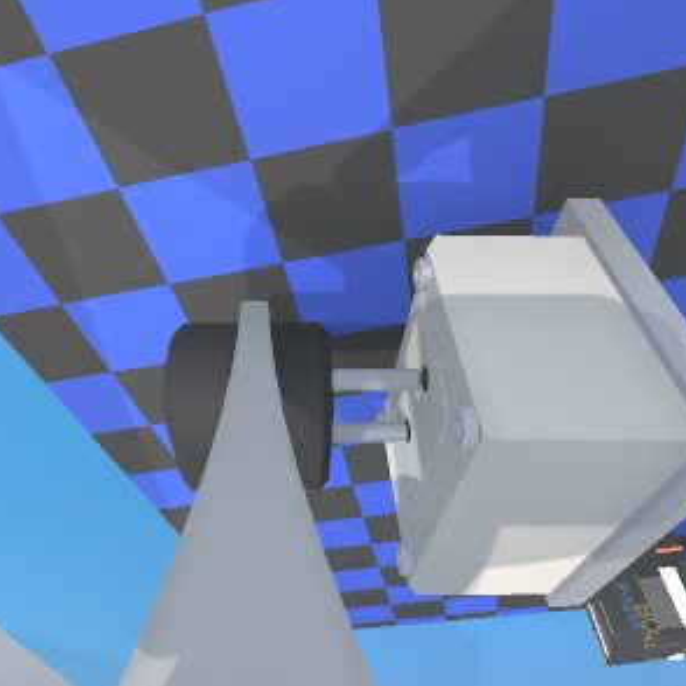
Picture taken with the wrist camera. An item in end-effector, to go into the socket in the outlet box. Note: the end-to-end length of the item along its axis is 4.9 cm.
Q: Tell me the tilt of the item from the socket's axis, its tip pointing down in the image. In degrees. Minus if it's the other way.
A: -1
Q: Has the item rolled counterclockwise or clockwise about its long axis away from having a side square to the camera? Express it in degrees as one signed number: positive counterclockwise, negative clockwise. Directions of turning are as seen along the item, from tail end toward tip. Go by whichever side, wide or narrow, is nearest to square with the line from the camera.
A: 34
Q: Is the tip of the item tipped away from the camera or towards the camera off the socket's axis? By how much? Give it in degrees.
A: 3° towards
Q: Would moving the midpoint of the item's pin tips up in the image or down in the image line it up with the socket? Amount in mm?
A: 0.1 mm up
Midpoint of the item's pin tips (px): [412, 406]
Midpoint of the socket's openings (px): [415, 406]
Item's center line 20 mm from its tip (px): [317, 407]
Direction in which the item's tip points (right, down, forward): [1.00, -0.02, -0.01]
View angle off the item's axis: 79°
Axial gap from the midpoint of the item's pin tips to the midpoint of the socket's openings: 0.7 mm
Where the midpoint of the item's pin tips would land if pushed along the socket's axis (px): [415, 406]
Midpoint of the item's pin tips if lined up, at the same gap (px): [412, 406]
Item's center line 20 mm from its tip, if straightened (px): [317, 406]
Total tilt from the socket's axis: 3°
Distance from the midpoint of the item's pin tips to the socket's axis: 0.1 mm
